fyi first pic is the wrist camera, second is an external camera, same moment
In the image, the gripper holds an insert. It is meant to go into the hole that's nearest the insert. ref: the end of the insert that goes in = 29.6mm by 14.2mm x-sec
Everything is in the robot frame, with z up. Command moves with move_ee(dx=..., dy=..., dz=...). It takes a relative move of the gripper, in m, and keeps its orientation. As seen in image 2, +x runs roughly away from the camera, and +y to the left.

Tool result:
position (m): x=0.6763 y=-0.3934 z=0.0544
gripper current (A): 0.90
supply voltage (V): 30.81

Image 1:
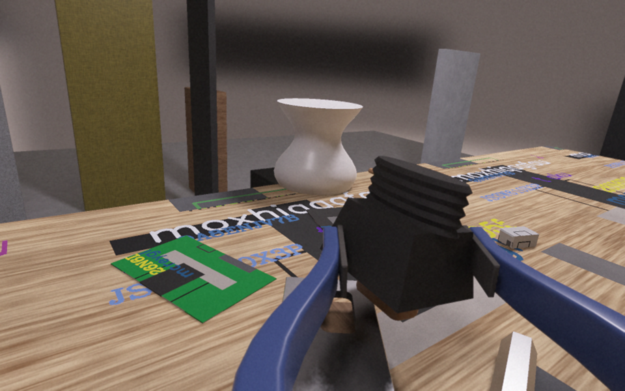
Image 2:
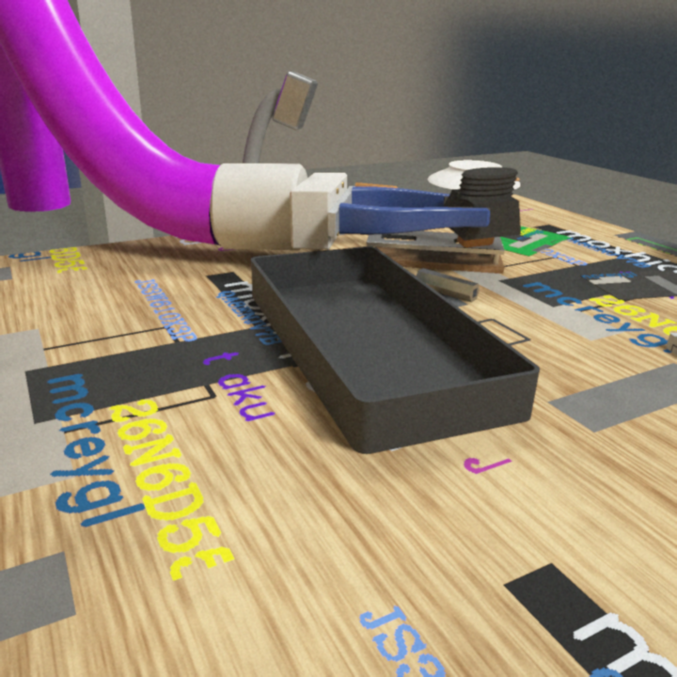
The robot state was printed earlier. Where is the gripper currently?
x=0.6763 y=-0.3934 z=0.0544
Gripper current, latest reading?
0.90 A
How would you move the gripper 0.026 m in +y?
move_ee(dx=0.0000, dy=0.0260, dz=0.0000)
